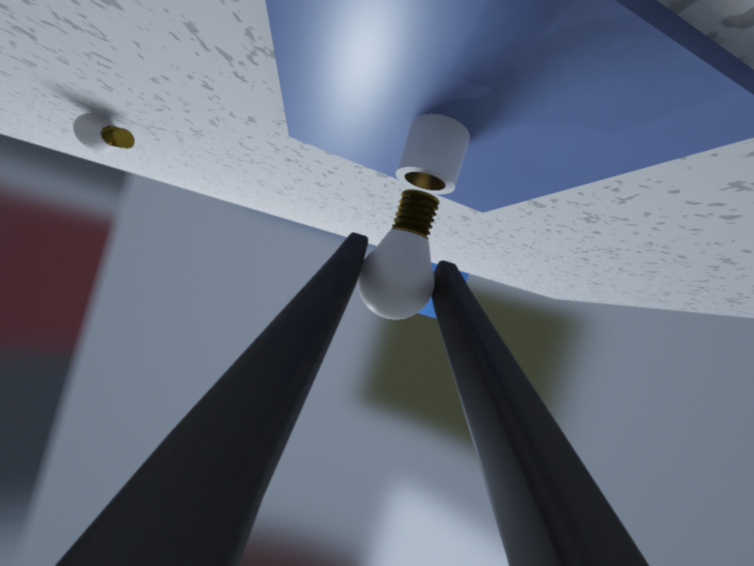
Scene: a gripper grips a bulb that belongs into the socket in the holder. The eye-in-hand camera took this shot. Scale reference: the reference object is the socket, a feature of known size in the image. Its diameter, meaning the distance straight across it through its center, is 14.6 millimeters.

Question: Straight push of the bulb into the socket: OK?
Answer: Yes. It's lined up and straight, so push it straight in.
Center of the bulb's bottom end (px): (420, 196)
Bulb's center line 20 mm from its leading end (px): (404, 252)
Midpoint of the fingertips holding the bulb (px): (399, 262)
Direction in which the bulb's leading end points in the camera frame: [0.29, -0.96, -0.01]
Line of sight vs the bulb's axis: 72.4°
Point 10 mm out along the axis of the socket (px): (416, 209)
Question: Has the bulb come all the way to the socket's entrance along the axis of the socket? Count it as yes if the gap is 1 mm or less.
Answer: No
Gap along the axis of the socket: 5 mm
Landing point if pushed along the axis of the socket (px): (425, 182)
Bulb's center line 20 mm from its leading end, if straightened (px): (404, 252)
